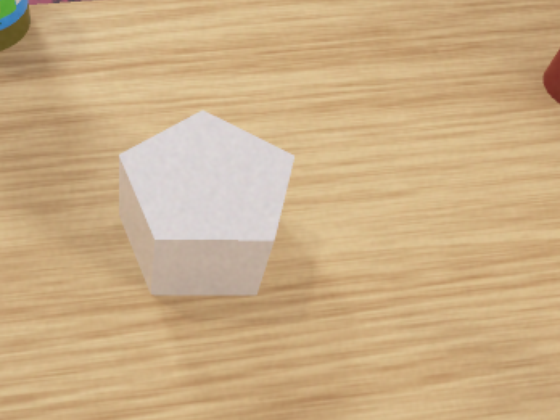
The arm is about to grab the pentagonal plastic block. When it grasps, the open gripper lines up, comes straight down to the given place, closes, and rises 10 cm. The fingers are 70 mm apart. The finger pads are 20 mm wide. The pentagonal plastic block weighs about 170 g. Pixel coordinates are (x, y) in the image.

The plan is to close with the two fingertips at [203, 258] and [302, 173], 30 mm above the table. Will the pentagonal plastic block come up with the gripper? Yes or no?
No
